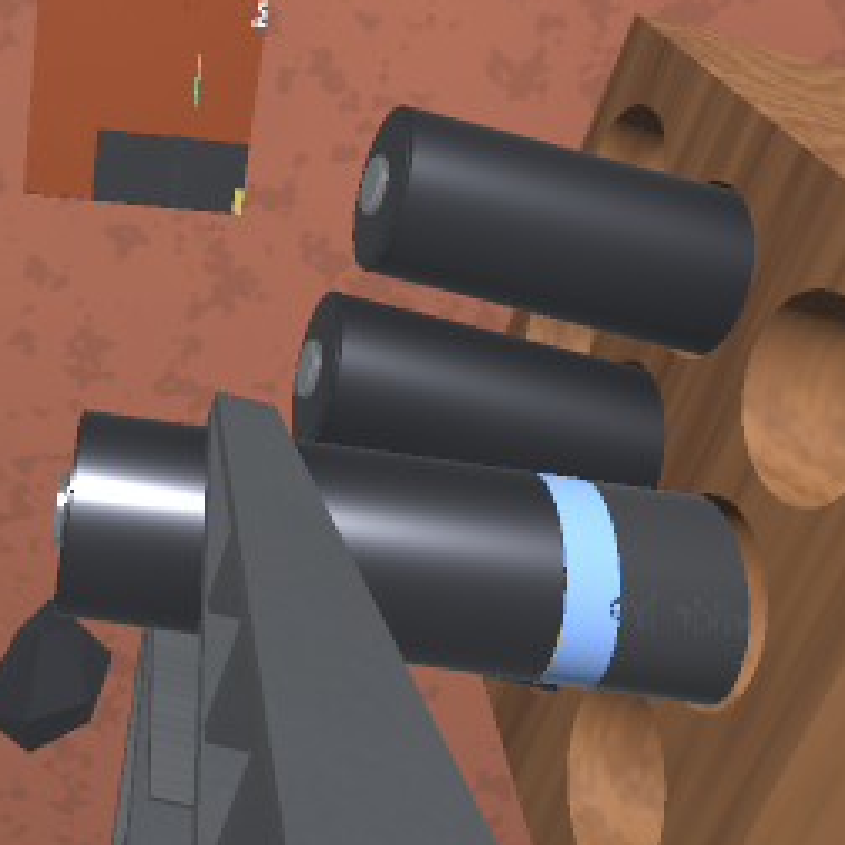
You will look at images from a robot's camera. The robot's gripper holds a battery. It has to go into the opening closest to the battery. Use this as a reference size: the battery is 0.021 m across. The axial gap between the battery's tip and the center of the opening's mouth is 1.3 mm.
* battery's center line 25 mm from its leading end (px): (475, 565)
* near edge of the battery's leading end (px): (752, 610)
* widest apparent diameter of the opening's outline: 219 px
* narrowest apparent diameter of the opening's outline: 116 px
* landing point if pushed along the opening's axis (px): (712, 599)
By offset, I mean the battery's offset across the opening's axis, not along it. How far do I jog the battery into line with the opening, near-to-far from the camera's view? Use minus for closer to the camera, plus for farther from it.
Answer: +2 mm
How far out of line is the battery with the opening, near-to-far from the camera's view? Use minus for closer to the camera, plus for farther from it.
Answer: -2 mm
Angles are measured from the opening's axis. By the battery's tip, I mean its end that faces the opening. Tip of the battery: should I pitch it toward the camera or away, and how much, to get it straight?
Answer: Away, 4.5°
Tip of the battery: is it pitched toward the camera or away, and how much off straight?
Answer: Toward, 4.5°
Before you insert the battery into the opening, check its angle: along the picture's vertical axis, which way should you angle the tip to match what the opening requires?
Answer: Down
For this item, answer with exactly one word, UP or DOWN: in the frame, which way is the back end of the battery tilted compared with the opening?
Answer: DOWN
